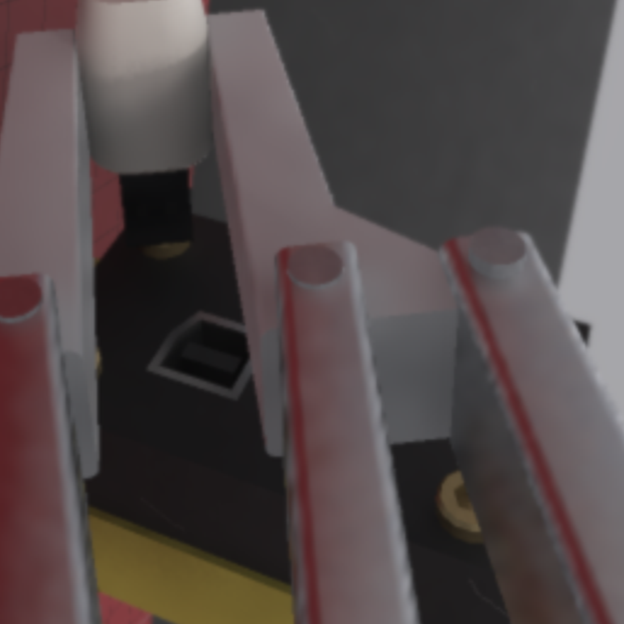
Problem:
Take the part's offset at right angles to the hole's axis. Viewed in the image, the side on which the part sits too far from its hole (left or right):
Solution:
Left
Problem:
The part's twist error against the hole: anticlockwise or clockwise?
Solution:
The twist error is anticlockwise.
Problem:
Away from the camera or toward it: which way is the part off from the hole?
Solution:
away
